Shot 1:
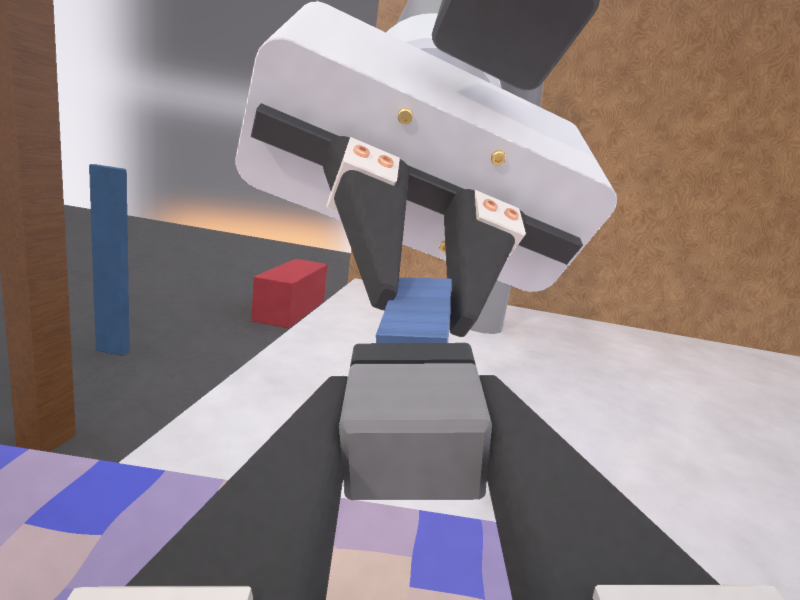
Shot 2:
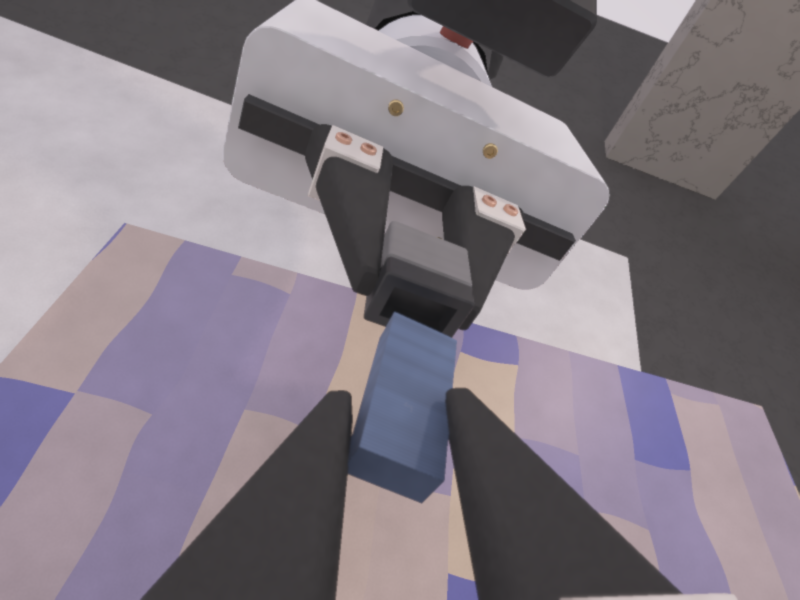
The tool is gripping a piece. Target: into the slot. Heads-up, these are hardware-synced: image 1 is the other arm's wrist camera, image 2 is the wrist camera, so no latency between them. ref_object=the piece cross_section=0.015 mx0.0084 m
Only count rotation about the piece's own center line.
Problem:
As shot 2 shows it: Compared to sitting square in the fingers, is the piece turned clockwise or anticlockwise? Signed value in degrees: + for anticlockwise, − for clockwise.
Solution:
-24
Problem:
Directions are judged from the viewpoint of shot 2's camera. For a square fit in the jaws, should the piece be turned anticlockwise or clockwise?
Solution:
Anticlockwise
